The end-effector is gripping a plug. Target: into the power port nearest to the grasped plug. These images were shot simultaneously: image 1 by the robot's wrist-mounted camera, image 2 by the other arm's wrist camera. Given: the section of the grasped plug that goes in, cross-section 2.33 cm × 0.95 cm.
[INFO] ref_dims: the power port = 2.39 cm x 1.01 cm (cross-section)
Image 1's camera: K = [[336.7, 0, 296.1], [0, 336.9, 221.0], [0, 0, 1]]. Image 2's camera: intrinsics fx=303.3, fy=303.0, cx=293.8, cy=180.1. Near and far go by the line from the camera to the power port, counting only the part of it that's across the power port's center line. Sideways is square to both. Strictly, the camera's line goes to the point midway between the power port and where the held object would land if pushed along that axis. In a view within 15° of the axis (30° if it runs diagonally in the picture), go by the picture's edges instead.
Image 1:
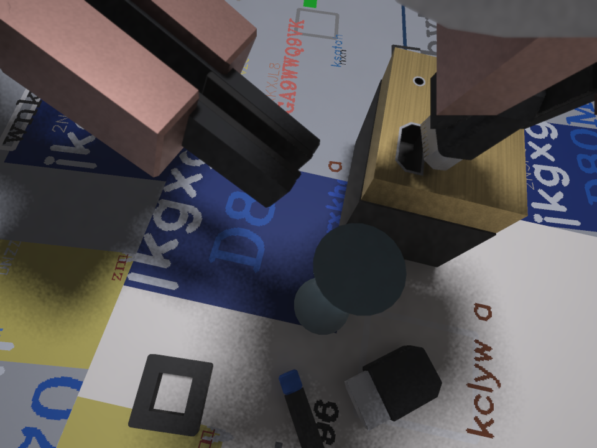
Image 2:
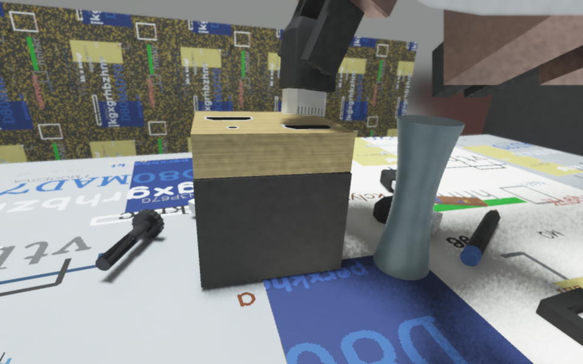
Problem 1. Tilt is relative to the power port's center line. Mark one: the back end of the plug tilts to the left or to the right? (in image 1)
right
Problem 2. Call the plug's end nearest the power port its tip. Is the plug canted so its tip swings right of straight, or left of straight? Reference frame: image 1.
Left
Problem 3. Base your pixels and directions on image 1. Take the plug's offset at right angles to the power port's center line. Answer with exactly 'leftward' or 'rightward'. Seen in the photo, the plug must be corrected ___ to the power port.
leftward
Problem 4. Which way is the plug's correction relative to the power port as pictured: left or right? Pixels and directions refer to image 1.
Left
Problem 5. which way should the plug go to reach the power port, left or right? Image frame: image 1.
left
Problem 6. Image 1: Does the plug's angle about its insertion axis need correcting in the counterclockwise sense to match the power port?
No.
